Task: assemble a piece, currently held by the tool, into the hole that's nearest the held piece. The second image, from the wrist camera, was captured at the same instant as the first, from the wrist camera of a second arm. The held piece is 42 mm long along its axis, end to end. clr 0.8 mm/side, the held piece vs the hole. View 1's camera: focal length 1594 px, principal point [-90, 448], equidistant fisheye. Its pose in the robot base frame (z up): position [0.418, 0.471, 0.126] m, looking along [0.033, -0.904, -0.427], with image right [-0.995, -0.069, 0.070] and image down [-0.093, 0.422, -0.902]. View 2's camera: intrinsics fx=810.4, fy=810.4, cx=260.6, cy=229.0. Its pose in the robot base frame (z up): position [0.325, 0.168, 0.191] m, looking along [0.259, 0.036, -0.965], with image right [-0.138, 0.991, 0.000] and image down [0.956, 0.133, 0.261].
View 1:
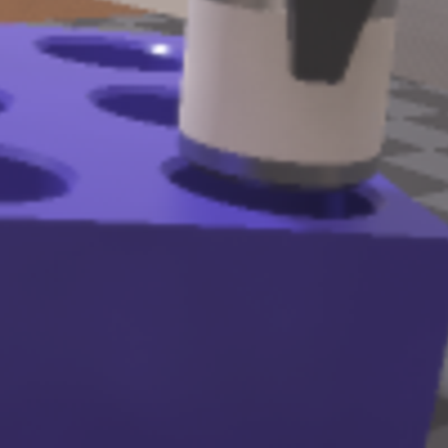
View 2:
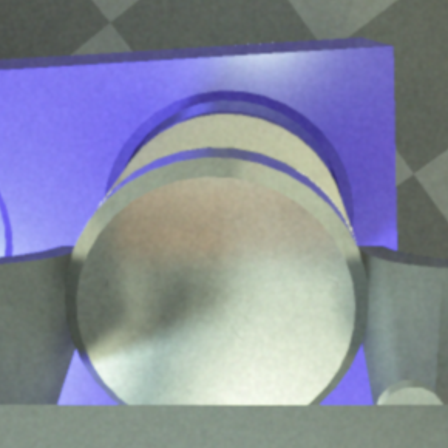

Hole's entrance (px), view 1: [273, 183]
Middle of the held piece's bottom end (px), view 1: [276, 166]
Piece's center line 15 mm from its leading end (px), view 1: [284, 92]
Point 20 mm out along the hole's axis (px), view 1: [287, 85]
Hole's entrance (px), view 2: [228, 216]
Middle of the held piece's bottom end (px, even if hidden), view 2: [228, 220]
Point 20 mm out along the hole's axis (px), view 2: [223, 247]
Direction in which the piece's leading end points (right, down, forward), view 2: [0.00, -0.30, 0.96]
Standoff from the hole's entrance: 3.5 mm
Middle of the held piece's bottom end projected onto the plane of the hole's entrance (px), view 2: [229, 215]
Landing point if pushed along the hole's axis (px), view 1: [274, 183]

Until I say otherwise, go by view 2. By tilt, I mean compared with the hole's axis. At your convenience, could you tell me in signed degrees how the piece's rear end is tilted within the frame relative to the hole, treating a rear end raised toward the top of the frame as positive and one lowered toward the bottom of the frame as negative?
-2.0°

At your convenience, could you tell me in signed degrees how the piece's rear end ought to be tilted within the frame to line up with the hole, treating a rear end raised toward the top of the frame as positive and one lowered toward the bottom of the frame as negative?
+2.0°

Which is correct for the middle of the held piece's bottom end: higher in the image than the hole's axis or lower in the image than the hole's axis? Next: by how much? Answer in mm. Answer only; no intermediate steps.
0.1 mm higher

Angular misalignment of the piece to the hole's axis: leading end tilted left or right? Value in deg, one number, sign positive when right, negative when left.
0.1
